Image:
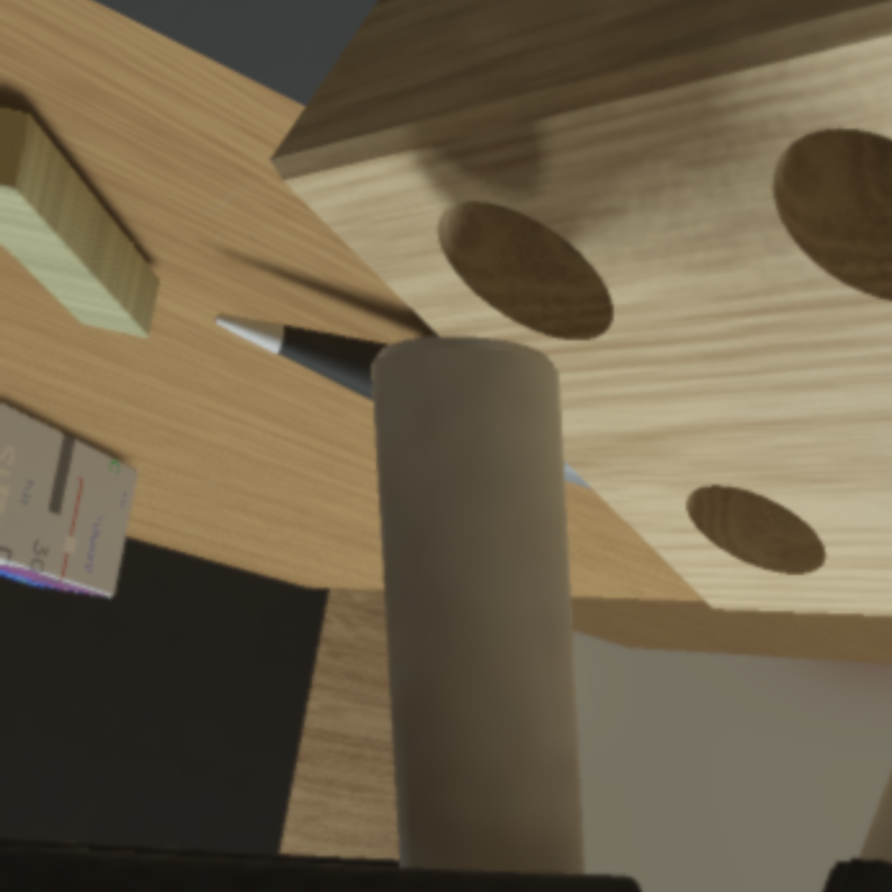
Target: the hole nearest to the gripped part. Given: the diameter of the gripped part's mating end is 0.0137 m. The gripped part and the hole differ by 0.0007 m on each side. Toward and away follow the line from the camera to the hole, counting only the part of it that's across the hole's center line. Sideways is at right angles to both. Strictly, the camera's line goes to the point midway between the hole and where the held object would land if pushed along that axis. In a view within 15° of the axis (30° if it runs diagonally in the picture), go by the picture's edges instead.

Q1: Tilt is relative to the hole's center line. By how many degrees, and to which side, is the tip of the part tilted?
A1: 30° to the left
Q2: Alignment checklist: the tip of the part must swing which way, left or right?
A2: right
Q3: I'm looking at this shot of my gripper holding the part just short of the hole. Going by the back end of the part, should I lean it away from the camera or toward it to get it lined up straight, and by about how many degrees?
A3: Toward the camera, 11°
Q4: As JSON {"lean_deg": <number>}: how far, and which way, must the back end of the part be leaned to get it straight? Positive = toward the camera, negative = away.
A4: {"lean_deg": 11}
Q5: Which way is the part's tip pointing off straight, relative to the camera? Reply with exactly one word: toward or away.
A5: toward
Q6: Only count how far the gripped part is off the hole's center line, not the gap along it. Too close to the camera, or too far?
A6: Too close.
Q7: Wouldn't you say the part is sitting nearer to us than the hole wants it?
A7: Yes
